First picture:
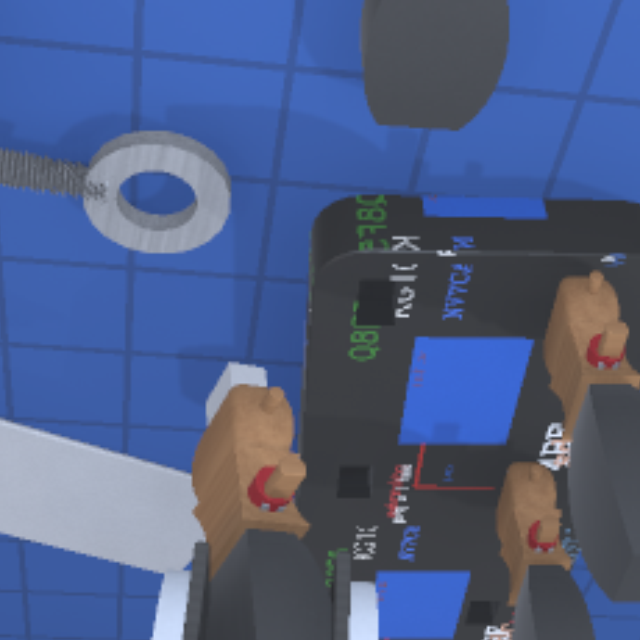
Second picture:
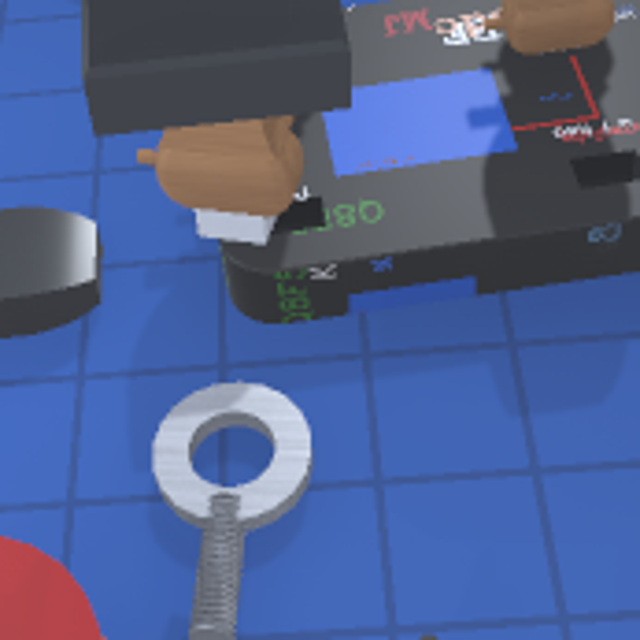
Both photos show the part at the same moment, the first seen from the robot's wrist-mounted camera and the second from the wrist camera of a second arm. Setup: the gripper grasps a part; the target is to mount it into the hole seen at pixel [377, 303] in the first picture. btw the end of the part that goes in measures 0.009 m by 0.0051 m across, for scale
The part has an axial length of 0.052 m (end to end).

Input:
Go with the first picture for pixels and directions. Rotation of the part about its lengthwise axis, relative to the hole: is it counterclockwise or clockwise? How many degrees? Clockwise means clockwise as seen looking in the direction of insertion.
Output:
Clockwise, 21.2 degrees
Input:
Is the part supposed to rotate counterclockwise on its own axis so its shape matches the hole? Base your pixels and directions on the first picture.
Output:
Yes
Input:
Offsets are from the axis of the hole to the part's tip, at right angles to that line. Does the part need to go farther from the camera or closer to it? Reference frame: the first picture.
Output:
Farther from the camera, by 9.1 mm.
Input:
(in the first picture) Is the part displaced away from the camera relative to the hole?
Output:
No
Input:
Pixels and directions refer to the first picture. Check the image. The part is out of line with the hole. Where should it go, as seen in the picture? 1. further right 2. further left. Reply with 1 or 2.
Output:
1
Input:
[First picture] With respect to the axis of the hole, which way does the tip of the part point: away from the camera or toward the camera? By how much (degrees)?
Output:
Toward, 1.6 degrees
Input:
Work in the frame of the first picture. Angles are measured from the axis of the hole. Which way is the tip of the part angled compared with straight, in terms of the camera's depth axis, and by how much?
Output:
Toward the camera, 1.6°
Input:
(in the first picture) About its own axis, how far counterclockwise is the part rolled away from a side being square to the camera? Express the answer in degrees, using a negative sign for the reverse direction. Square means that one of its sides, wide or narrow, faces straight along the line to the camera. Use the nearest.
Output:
-24.7
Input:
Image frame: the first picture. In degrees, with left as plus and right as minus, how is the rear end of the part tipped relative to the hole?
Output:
-6.5°
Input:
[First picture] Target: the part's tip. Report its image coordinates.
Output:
[234, 384]
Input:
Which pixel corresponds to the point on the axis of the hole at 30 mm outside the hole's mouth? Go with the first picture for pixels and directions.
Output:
[391, 466]
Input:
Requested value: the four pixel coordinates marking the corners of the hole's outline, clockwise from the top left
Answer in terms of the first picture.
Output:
[359, 279], [401, 280], [394, 325], [355, 324]
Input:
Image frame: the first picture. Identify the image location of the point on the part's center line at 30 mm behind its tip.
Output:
[255, 593]
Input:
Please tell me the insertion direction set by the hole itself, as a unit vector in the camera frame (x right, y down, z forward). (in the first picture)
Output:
[-0.03, -0.67, 0.74]
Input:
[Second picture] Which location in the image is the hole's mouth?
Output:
[291, 216]
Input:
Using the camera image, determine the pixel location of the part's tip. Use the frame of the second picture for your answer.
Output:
[238, 227]
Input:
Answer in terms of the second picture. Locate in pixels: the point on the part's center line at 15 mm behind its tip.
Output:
[226, 135]
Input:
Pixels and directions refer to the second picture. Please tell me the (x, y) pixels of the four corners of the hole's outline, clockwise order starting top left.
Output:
[255, 205], [321, 196], [327, 226], [259, 236]
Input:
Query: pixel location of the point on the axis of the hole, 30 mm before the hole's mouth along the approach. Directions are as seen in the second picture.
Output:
[273, 67]
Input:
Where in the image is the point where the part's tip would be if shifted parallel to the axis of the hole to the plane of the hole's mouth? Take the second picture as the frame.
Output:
[255, 335]
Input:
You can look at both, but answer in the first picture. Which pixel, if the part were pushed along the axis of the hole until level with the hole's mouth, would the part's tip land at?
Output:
[239, 265]
